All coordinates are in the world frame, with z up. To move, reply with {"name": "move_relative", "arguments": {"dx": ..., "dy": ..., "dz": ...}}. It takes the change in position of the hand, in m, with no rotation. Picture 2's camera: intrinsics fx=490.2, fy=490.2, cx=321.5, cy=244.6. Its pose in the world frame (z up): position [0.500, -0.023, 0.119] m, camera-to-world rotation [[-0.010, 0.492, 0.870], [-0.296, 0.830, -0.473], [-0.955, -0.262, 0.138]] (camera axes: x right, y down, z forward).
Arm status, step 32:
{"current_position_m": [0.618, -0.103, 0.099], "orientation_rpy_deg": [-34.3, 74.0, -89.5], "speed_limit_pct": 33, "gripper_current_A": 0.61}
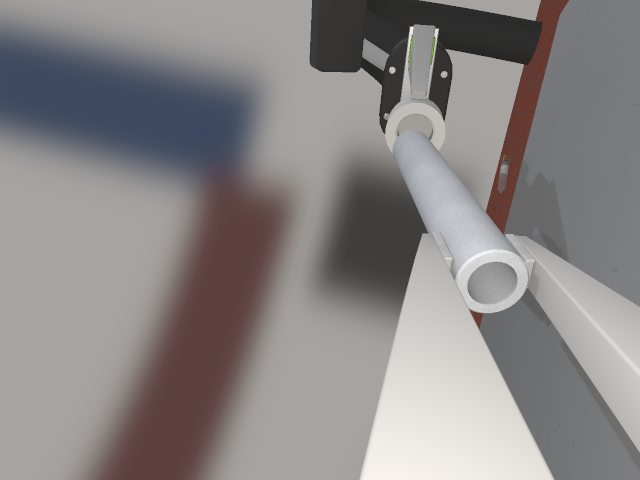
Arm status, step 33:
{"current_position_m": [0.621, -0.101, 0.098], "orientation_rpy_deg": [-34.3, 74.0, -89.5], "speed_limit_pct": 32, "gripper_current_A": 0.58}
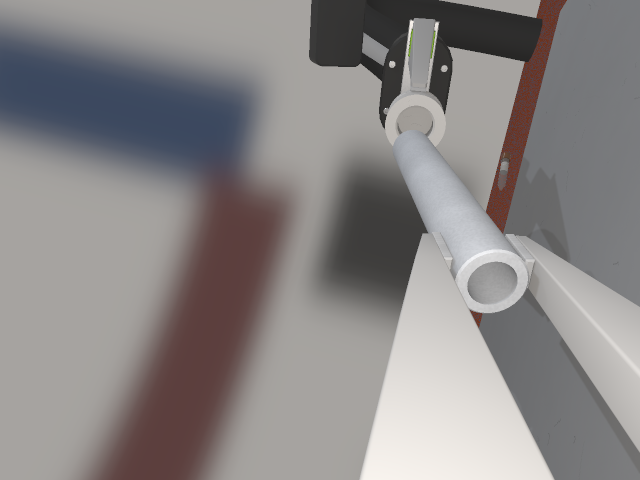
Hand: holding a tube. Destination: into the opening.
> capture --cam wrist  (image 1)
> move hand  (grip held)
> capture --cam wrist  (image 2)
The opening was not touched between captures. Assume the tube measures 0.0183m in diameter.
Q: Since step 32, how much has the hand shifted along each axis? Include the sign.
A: [0.003, 0.002, -0.001]
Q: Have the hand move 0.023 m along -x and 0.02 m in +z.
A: {"name": "move_relative", "arguments": {"dx": -0.023, "dy": 0.000, "dz": 0.020}}
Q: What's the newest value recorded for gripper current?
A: 0.58 A
